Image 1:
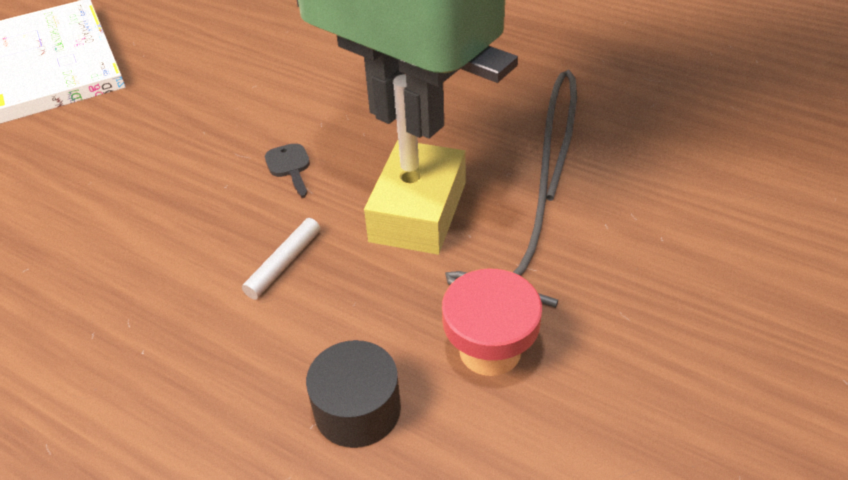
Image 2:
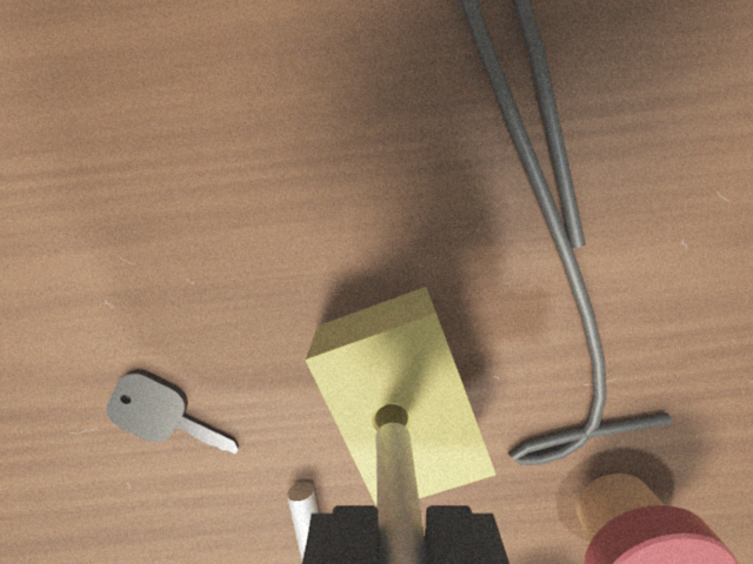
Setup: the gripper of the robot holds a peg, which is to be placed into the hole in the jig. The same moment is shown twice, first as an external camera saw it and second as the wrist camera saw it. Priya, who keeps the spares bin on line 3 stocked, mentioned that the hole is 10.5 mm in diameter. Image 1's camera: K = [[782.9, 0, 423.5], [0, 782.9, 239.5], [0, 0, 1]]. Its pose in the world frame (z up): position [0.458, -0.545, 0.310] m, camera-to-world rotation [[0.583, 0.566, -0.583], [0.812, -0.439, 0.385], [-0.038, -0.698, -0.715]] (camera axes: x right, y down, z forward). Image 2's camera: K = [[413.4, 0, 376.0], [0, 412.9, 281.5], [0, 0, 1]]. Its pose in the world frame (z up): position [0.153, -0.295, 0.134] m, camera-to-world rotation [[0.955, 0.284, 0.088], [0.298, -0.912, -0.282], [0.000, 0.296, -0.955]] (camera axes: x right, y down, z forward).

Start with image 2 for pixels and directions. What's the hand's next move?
It's lined up and straight, so push it straight in.
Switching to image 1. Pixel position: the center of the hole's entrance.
(410, 175)
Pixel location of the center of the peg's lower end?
(409, 165)
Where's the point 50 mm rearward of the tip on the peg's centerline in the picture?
(404, 90)
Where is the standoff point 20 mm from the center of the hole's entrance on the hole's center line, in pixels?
(408, 147)
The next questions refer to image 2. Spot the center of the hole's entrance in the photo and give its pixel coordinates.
(391, 420)
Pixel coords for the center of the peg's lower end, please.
(392, 437)
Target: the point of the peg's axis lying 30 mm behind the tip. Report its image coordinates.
(400, 528)
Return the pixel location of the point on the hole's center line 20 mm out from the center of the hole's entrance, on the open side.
(394, 467)
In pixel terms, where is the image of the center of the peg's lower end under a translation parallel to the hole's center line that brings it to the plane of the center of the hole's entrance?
(391, 420)
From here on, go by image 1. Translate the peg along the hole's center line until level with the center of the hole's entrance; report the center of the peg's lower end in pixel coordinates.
(410, 176)
